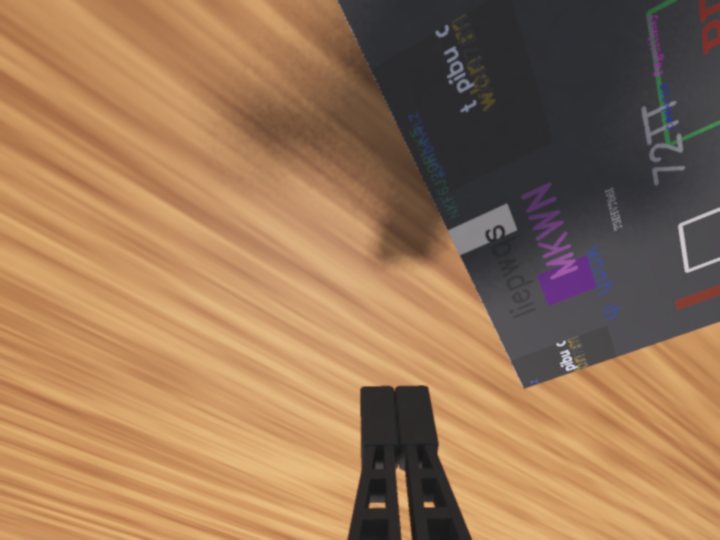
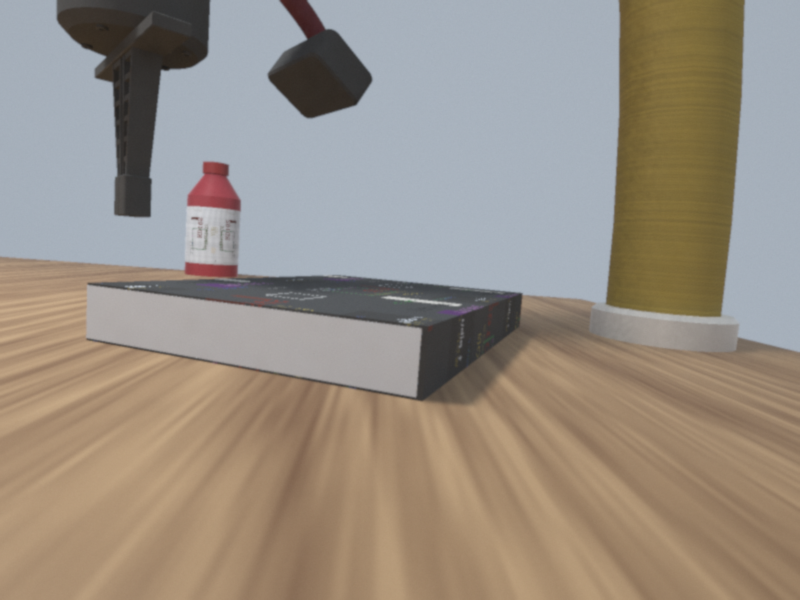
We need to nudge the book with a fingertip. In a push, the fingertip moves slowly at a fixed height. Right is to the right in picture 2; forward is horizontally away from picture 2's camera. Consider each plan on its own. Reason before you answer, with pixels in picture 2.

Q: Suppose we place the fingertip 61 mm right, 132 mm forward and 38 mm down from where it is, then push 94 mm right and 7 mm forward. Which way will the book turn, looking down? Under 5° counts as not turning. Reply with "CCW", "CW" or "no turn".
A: Center of mass: (361, 310)
Path: (295, 283) to (414, 291)
Looking along the push, its line passes 123 mm left of the center of mass.
Pushing on the left turns it clockwise.
Answer: CW

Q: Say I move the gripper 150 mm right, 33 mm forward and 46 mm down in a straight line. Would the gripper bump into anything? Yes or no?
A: Path of the gripper's tip: (132, 216) to (411, 317)
Height above the table: 54 mm to 7 mm
After 104 mm, a finger hits the book at (313, 285).
Answer: Yes
